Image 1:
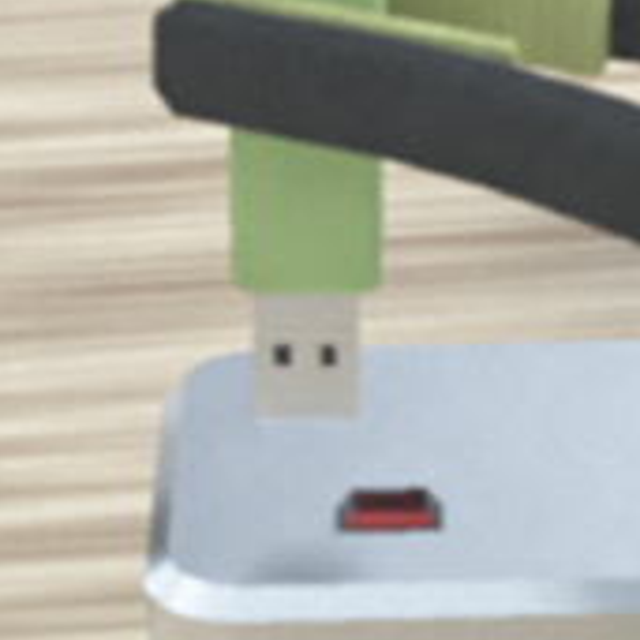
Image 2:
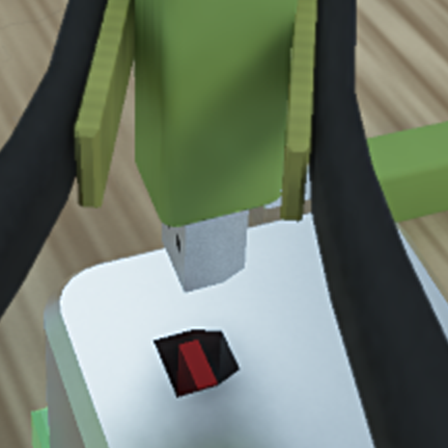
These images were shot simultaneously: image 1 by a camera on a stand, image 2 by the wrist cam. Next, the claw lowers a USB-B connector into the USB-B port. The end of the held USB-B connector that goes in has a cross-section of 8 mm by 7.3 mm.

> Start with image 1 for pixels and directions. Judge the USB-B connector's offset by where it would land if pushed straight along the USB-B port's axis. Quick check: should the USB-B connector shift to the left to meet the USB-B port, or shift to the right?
It should shift to the right.
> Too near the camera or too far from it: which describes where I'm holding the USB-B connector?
Too far from it.
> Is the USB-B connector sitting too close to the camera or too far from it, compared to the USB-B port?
Too far
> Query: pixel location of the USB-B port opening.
(389, 510)
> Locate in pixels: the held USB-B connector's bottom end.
(306, 400)
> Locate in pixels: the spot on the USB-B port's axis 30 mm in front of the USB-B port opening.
(378, 150)
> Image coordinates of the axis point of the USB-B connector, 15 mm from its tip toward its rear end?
(307, 223)
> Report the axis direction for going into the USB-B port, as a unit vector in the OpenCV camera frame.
[0.03, 0.88, 0.48]
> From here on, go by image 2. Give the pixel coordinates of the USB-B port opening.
(198, 358)
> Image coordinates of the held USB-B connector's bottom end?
(204, 259)
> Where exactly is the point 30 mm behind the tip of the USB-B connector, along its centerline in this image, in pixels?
(212, 45)
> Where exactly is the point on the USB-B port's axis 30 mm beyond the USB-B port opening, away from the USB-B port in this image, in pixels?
(209, 148)
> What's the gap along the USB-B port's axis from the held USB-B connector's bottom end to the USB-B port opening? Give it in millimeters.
8 mm
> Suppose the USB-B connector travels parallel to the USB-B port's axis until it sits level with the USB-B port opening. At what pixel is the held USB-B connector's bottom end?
(201, 312)
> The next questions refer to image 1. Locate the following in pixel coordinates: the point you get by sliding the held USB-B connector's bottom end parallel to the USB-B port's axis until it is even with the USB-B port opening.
(310, 496)
